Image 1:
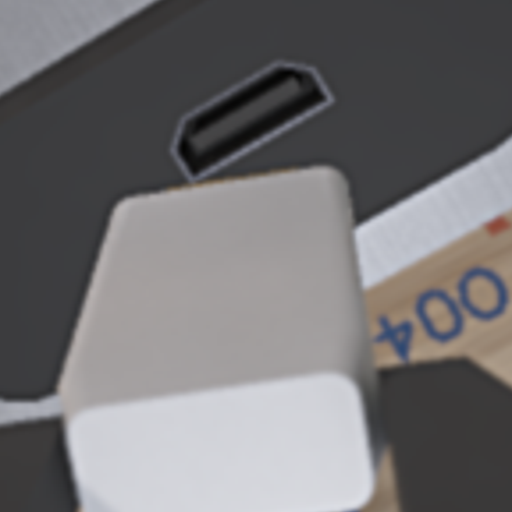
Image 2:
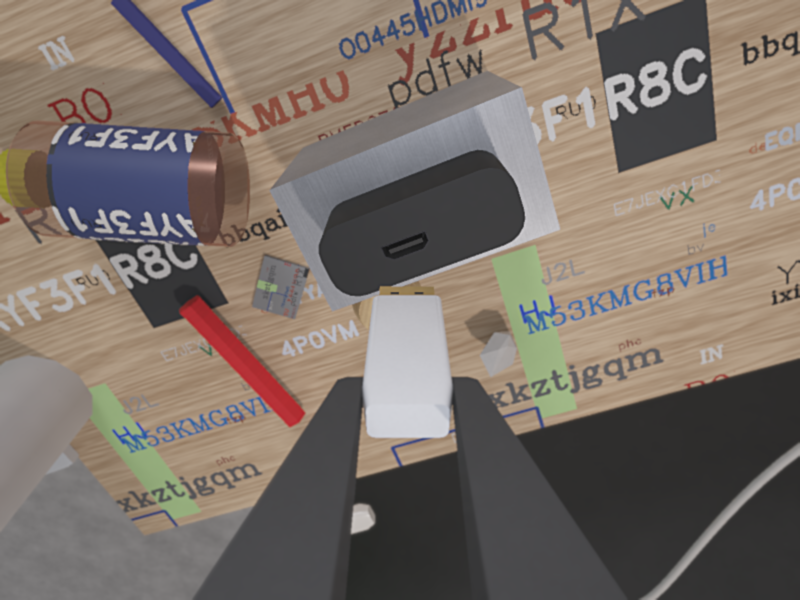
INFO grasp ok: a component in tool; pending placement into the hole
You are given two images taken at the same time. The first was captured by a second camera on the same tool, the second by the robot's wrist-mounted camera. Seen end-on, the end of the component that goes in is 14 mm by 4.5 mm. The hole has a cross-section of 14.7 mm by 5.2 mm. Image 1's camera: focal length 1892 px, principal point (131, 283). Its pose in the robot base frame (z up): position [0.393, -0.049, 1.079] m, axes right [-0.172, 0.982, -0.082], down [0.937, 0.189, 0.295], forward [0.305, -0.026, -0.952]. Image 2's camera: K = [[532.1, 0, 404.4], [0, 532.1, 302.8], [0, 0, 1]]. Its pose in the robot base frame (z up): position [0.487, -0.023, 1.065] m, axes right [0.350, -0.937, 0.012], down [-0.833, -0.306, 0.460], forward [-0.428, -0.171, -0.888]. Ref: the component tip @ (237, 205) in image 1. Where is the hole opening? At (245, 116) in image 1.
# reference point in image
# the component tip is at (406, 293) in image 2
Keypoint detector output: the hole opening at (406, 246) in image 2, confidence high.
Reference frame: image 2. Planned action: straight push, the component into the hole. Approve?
No. Twist the component 21° counterclockwise, as seen from its rear end. Then slide it straight in.
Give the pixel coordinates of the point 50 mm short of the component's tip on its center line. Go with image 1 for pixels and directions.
(220, 452)
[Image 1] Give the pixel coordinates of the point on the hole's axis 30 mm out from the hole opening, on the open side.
(236, 197)
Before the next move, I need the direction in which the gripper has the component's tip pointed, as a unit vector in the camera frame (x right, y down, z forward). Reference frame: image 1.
[0.07, -0.29, 0.95]
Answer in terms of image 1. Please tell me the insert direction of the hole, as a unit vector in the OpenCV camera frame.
[0.08, -0.29, 0.95]
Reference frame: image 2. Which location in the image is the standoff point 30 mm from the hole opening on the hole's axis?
(407, 287)
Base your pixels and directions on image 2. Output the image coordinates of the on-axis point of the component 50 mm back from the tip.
(407, 417)
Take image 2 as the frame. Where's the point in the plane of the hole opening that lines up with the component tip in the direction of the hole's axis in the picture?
(405, 247)
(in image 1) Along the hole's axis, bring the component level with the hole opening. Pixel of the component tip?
(248, 114)
